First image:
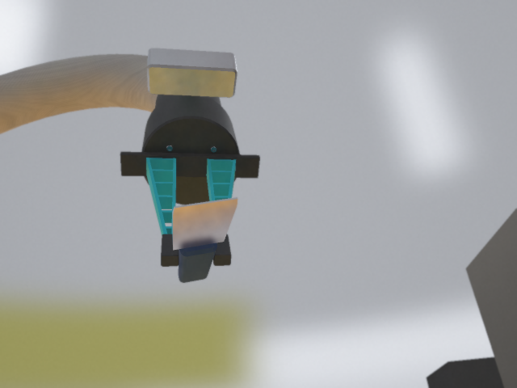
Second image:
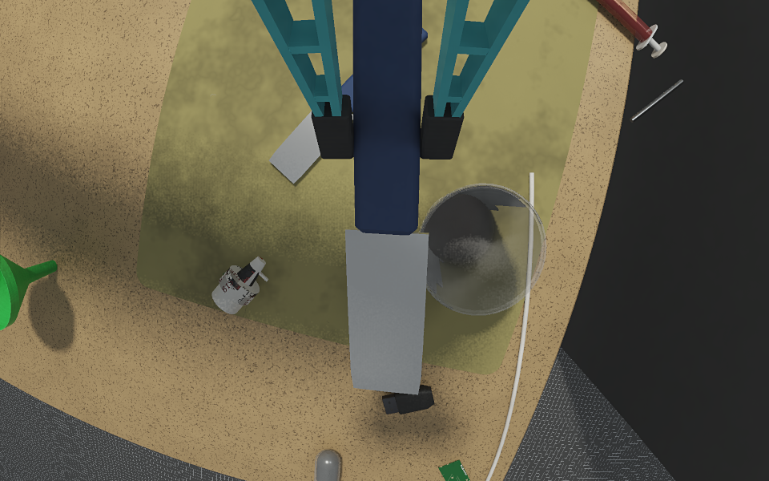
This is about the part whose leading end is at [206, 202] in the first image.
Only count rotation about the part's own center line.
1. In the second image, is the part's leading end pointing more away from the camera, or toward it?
away
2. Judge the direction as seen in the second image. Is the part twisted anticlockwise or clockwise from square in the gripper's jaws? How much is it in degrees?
9.4 degrees clockwise
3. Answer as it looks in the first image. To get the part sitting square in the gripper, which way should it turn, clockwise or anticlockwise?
clockwise
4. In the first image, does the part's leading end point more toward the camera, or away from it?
toward
